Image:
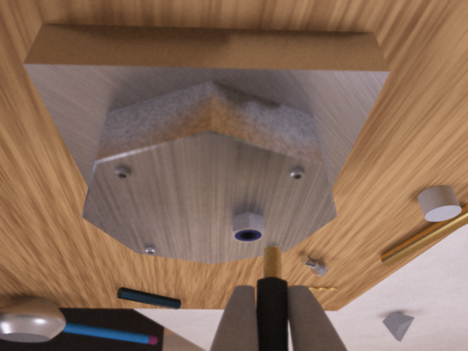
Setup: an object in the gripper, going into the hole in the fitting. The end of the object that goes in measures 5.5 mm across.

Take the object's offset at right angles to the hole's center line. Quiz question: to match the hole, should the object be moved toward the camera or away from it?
Away from it
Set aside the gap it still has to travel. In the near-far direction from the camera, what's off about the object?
It's too near the camera.
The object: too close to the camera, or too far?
Too close
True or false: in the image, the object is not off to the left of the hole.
True
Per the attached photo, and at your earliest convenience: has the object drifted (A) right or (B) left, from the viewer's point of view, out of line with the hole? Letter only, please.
A
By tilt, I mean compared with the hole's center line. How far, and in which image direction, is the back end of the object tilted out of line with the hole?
5.4° to the left
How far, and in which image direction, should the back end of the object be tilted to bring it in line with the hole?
5.4° to the right
